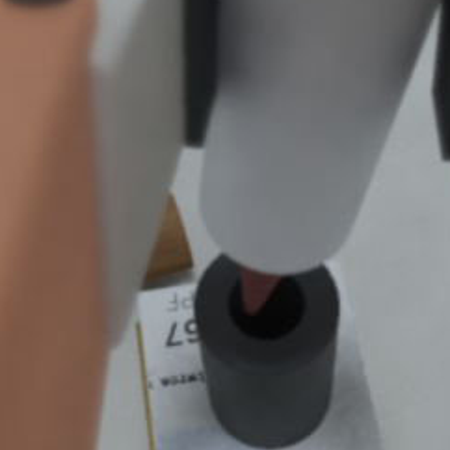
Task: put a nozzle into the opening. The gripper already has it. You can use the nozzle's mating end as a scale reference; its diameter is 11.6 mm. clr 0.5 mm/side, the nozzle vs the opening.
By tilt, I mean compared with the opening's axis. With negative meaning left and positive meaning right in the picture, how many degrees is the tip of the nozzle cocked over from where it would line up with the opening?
-7.1°
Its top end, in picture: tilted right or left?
right
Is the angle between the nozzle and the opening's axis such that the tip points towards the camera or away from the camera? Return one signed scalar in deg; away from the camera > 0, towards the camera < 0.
0.8
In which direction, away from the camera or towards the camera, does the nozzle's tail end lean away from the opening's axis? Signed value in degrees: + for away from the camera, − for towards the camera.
-0.8
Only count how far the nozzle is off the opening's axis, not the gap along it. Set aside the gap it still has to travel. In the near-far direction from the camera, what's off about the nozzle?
It's too near the camera.
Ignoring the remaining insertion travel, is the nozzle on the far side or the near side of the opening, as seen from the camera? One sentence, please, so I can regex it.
It is on the near side.
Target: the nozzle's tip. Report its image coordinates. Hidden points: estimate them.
(251, 306)
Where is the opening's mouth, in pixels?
(266, 303)
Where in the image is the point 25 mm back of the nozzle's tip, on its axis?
(268, 236)
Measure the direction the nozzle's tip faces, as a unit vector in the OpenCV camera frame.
[-0.09, 0.55, 0.83]
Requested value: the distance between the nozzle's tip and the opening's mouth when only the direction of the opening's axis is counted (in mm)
1.4
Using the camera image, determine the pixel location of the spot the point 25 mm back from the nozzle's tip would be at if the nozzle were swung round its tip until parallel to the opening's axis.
(246, 235)
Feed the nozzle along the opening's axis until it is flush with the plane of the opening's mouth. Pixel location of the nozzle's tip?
(252, 310)
